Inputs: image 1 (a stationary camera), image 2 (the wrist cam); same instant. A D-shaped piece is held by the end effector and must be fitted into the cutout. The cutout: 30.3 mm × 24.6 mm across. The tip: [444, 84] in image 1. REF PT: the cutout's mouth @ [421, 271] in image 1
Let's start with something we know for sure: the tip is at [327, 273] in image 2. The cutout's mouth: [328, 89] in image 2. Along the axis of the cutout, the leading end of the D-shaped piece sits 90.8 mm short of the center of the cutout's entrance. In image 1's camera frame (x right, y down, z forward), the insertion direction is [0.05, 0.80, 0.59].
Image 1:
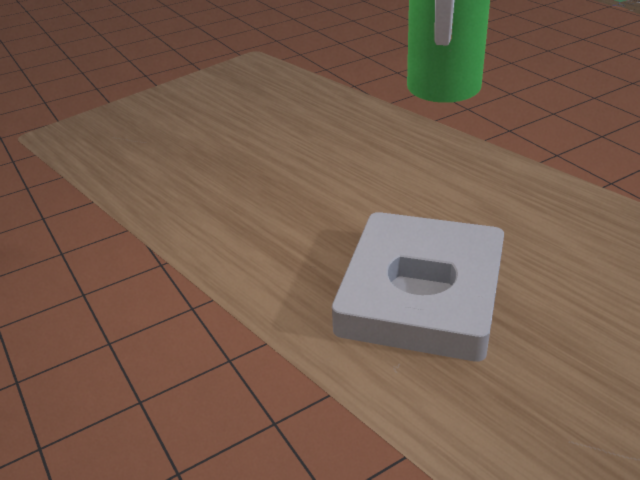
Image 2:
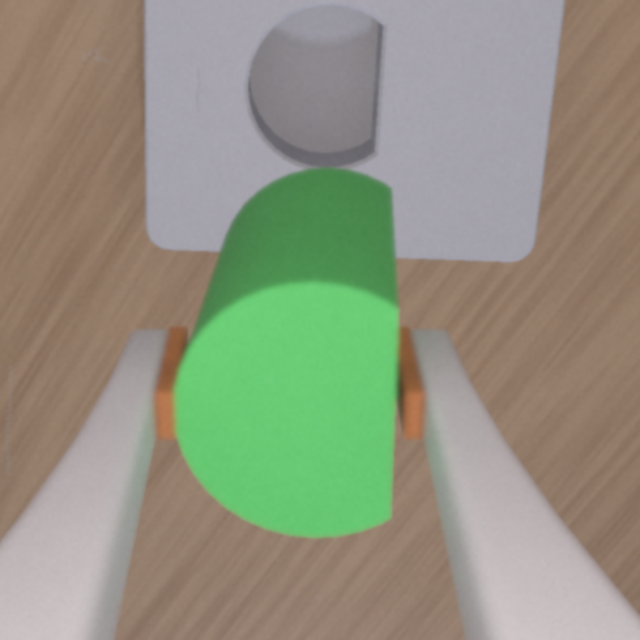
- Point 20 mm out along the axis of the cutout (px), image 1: [423, 235]
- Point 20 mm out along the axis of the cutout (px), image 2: [332, 111]
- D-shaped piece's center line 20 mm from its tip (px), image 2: [321, 334]
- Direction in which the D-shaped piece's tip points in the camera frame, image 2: [0.06, -0.41, 0.91]
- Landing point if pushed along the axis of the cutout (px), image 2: [311, 115]
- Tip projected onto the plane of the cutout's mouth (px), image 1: [432, 277]
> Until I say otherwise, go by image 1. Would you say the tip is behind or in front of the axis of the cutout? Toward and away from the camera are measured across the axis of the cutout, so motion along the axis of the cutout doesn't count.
In front
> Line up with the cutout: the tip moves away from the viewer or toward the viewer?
Away
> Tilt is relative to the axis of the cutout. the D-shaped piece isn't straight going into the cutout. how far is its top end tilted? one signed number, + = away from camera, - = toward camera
-4°
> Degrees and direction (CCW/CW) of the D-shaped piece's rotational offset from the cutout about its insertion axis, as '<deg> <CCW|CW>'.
2 CCW
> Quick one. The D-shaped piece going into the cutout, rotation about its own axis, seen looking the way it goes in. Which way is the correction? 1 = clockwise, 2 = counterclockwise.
1
